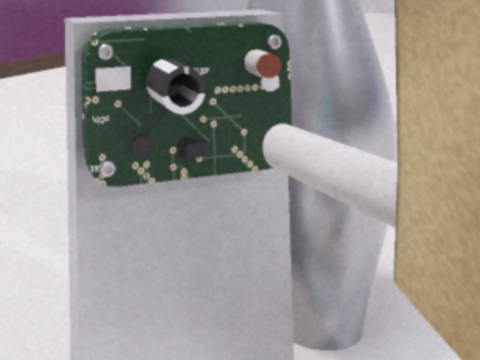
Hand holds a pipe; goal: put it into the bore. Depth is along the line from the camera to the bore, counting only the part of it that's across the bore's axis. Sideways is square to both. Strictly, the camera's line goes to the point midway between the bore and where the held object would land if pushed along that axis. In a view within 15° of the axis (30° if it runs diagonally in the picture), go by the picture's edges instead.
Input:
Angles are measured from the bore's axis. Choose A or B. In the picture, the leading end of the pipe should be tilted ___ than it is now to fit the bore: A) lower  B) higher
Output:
B
